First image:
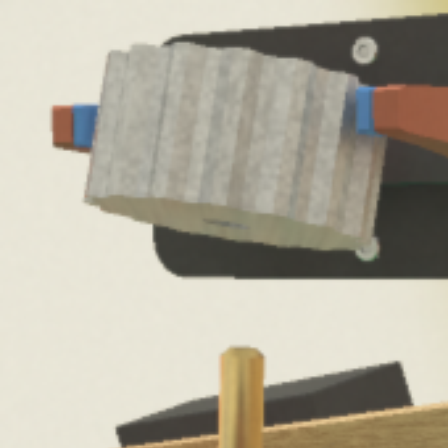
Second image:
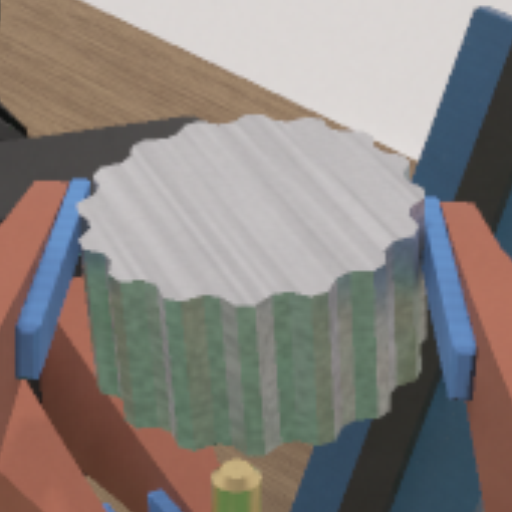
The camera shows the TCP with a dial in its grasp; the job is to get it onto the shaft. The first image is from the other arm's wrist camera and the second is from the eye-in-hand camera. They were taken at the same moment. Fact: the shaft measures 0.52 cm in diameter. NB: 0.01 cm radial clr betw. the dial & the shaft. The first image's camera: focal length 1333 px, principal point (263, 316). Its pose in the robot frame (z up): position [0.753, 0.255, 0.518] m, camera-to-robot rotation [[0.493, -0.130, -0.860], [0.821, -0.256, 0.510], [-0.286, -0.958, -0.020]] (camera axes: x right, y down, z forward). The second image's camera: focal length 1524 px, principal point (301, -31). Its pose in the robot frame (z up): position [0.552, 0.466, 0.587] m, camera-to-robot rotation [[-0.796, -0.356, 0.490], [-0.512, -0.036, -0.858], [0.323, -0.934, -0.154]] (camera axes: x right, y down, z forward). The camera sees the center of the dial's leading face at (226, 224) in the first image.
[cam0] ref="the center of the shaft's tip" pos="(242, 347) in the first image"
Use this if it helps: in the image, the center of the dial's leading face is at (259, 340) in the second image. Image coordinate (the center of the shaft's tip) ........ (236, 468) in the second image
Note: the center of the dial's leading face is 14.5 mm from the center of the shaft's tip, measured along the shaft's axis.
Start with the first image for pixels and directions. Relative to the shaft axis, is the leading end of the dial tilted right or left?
Left

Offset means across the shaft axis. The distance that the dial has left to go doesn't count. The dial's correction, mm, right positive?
2.2 mm

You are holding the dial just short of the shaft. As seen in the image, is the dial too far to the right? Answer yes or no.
No

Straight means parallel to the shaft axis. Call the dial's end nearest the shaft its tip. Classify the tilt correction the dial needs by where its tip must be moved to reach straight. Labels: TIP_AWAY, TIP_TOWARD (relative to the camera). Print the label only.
TIP_AWAY

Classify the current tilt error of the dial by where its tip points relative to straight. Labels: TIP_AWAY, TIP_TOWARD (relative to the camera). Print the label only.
TIP_TOWARD

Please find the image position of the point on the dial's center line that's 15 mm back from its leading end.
(246, 98)

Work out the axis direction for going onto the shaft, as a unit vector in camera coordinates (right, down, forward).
[-0.03, 1.00, 0.05]

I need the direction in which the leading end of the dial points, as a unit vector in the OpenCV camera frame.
[-0.15, 0.99, -0.05]

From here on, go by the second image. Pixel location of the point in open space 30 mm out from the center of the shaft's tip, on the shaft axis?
(242, 203)

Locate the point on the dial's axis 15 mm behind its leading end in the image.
(251, 215)

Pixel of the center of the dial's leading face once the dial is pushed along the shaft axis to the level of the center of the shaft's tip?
(256, 464)

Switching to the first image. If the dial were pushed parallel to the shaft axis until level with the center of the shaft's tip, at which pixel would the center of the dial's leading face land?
(223, 347)

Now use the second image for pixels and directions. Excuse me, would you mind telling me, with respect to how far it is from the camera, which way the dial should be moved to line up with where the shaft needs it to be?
Nearer the camera

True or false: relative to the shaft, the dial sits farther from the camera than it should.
True
